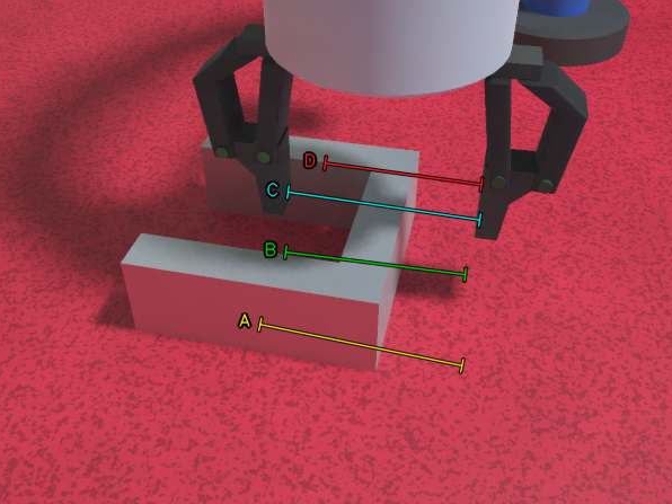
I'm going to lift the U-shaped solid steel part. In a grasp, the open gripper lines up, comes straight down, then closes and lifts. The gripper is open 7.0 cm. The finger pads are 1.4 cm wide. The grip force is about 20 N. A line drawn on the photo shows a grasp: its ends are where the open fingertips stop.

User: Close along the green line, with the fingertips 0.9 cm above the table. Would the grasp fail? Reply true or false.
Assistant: false
